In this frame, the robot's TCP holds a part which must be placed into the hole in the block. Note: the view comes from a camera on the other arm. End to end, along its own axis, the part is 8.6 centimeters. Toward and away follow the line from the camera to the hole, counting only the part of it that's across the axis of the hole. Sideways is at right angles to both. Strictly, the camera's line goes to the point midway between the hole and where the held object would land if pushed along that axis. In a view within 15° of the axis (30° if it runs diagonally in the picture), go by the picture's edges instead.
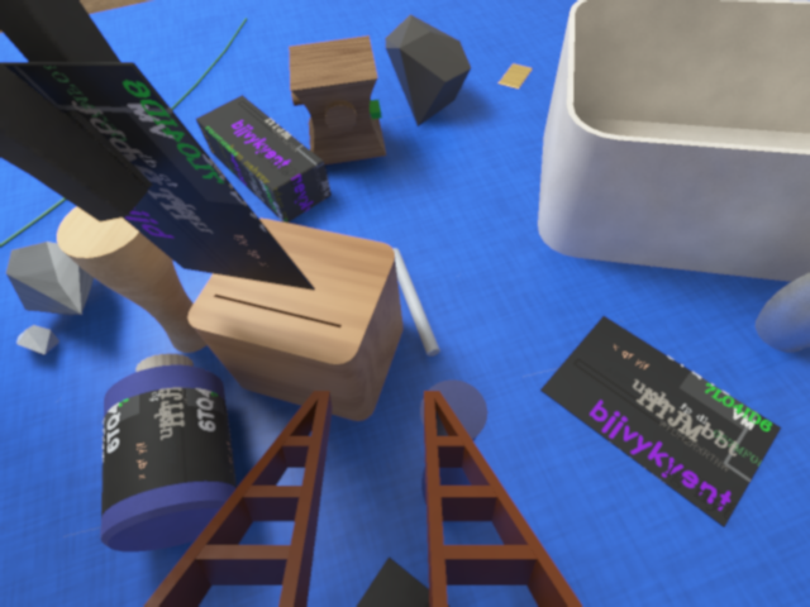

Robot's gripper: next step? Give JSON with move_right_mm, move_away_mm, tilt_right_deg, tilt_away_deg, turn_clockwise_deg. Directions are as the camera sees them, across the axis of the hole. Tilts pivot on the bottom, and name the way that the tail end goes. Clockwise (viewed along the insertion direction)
{"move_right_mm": 4.0, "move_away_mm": 0.1, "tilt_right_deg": 11, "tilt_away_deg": 0, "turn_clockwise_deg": 0}
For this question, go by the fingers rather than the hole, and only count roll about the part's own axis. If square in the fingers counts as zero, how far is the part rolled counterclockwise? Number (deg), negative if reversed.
-0.6
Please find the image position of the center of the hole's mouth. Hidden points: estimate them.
(275, 310)
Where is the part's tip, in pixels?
(246, 278)
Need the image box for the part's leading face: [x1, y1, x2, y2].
[186, 267, 311, 290]
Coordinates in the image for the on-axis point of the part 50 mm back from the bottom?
(149, 183)
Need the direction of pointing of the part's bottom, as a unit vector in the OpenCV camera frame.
[0.22, 0.45, 0.87]
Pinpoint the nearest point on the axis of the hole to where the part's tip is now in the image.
(257, 273)
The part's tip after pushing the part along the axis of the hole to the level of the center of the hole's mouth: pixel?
(266, 315)
